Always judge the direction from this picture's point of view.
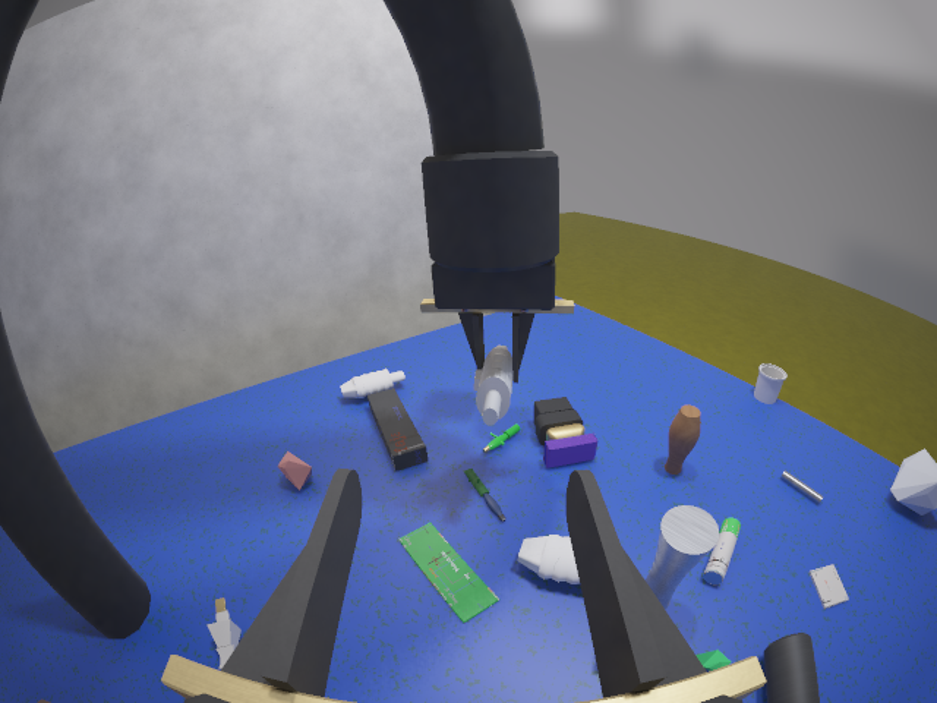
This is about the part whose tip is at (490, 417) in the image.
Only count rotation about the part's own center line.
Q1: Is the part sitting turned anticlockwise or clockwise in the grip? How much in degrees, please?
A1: Clockwise, 6°
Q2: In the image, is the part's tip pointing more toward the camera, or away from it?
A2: Toward
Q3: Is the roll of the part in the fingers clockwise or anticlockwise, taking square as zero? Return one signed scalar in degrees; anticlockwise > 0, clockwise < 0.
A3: -6
